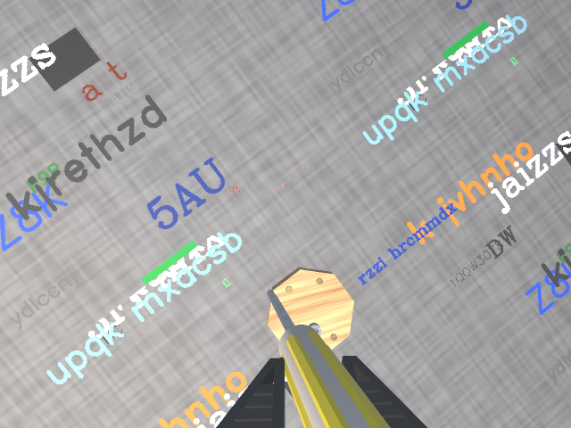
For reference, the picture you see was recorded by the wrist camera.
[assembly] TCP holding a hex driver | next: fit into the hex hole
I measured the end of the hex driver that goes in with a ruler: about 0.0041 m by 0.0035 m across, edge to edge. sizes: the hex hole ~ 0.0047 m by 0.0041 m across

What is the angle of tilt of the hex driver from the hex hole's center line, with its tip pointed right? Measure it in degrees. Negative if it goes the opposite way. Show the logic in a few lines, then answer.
Tip at (270, 292)
50 mm back along its center line: (288, 324)
If it were straight, that would be at (274, 318)
The difference has a component of 13.7 px right
At about 2.6 px/mm, that's 13.7 / 2.6 = 5.3 mm
Its back end leans asin(5.3 / 50) = 6° that way, so its tip points left
So: -6

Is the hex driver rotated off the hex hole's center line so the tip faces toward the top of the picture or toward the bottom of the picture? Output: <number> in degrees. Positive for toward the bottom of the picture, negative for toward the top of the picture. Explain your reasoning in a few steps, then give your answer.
Tip at (270, 292)
50 mm back along its center line: (288, 324)
If it were straight, that would be at (274, 318)
The difference has a component of 6.0 px toward the bottom of the picture
At about 2.62 px/mm, that's 6.0 / 2.62 = 2.3 mm
Its back end leans asin(2.3 / 50) = 3° that way, so its tip points toward the top of the picture
So: -3

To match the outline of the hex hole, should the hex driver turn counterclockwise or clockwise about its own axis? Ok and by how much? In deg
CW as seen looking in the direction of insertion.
Unclear from this view: somewhere between 2 degrees clockwise and 34 degrees counterclockwise. A closer look or another angle would help.

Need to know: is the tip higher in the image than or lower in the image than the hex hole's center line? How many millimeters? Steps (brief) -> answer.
Tip at (270, 292), hex hole at (315, 331)
Gap along the axis ≈ 29.2 mm
Pushed straight in, it lands at (269, 283)
Its miss has a component of 49.2 px toward the top of the picture
Scale that way ≈ 1.64 px/mm
Offset = 49.2 / 1.64 = 30.0 mm
So: 30.0 mm higher
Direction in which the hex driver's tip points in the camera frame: [-0.19, -0.03, 0.98]
